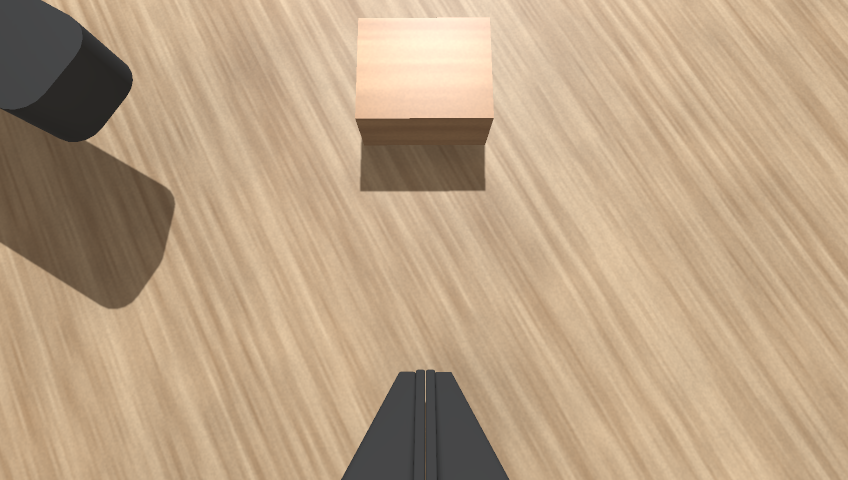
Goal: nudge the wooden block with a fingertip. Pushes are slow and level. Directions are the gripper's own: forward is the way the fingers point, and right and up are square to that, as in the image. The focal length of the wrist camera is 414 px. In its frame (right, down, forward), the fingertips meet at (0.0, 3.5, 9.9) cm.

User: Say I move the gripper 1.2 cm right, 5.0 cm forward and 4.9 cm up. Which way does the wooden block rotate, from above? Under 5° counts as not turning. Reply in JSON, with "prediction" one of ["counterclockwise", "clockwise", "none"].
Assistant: {"prediction": "counterclockwise"}

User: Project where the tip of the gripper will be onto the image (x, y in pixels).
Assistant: (467, 115)

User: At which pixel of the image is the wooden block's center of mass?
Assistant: (424, 84)
